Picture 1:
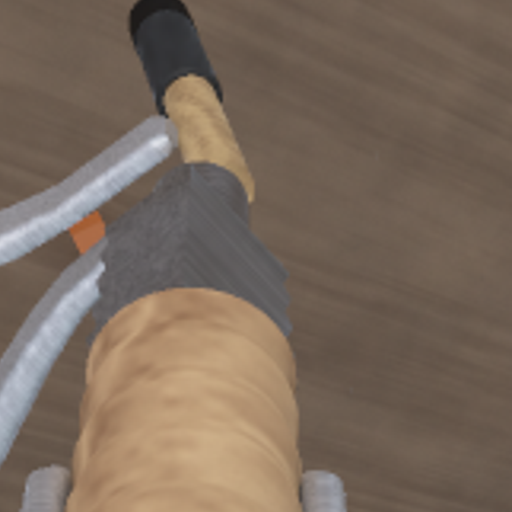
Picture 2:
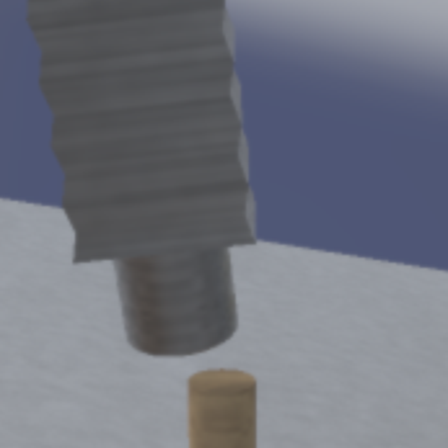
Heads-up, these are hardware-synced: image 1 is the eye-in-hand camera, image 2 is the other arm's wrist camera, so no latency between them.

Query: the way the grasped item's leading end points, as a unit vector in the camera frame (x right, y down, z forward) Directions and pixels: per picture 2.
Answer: [0.12, 0.89, 0.44]

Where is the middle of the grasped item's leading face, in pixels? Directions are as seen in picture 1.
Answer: (199, 205)

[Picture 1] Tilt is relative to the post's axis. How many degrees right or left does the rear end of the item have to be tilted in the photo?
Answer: 9.8° right.

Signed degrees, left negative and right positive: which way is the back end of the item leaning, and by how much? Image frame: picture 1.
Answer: -9.8°

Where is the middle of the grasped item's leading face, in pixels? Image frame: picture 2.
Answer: (182, 331)

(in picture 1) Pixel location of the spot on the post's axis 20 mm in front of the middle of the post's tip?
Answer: (256, 269)

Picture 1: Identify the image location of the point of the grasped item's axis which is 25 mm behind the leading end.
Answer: (194, 313)

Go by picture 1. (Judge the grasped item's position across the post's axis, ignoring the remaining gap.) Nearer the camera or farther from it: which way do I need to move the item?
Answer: Farther from it.

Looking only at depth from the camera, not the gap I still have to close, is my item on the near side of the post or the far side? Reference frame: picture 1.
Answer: It's on the near side.

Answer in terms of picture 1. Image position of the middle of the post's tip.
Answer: (225, 191)

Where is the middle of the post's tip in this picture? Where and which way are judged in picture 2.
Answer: (221, 380)

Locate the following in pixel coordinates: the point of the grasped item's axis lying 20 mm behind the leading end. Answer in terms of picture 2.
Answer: (154, 146)

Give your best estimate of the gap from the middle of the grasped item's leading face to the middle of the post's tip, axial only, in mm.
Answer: 6.2 mm

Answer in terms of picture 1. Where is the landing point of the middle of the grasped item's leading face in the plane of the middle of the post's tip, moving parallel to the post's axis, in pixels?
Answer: (191, 182)

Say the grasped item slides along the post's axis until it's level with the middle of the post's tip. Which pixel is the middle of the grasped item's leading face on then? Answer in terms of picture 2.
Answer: (184, 388)

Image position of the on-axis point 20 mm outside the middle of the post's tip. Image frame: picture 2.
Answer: (219, 195)

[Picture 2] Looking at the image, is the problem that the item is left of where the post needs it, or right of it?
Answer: It's left of it.

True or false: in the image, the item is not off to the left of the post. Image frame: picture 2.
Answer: False
